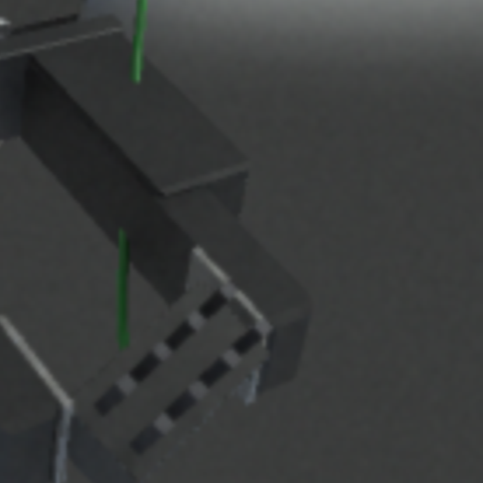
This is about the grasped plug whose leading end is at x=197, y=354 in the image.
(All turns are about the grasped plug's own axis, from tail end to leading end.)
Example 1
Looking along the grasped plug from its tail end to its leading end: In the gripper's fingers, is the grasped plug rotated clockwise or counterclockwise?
clockwise

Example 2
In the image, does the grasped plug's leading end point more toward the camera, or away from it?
toward
